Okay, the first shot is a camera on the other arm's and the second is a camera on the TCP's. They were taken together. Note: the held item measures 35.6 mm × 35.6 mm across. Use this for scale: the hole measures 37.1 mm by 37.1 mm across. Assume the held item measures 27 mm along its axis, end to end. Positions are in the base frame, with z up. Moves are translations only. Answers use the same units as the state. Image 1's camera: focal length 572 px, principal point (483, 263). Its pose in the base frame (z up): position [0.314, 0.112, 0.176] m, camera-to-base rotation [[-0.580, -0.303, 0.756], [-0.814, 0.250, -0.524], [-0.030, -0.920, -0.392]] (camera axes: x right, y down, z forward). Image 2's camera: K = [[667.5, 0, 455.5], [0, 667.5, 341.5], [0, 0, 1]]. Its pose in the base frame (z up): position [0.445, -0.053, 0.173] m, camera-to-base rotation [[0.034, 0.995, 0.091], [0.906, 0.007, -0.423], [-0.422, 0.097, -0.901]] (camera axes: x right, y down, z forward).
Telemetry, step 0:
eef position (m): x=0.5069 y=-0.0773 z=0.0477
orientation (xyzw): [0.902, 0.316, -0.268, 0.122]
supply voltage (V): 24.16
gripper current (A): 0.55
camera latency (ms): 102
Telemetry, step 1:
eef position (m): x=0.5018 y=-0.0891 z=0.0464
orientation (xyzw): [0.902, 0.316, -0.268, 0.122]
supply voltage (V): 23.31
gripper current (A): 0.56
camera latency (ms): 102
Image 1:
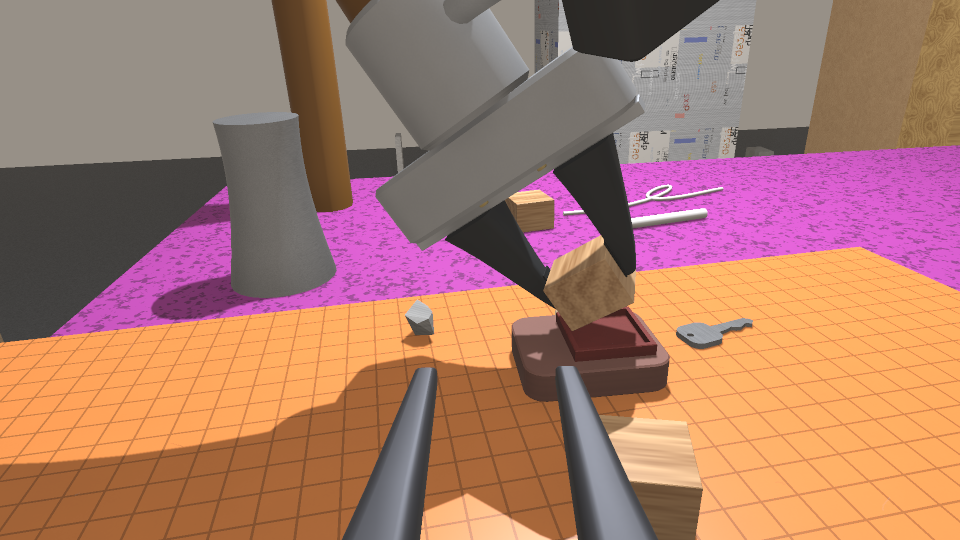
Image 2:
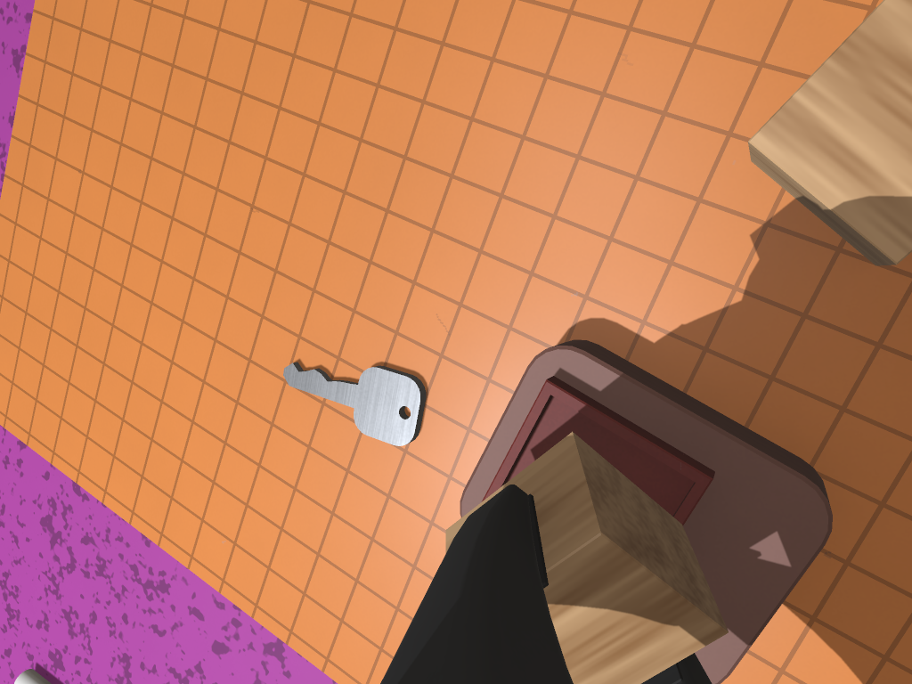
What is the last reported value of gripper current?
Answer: 0.56 A
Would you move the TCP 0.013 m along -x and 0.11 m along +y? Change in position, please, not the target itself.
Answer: x=-0.0130 y=0.1100 z=0.0000
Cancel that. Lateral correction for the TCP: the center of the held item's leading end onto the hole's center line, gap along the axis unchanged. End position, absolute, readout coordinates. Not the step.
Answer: x=0.5017 y=-0.0892 z=0.0464
